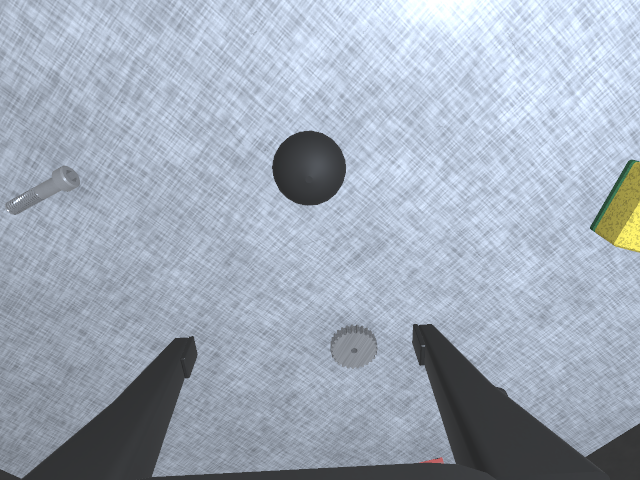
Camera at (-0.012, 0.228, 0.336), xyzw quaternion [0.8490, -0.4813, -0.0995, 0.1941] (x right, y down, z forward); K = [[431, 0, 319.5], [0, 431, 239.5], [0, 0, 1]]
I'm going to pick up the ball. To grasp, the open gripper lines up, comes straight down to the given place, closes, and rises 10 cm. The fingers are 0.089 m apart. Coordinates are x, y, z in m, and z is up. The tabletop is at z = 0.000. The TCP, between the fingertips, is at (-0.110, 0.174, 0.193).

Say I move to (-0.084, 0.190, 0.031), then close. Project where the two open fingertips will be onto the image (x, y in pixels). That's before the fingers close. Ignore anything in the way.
(244, 165) and (367, 158)

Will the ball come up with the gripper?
Yes

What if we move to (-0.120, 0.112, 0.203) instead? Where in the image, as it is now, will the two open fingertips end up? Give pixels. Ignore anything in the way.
(313, 433) and (519, 423)

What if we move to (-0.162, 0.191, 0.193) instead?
(113, 410) and (312, 399)

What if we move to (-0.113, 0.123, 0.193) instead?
(300, 397) and (501, 386)

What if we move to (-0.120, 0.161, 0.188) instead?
(216, 366) and (420, 355)
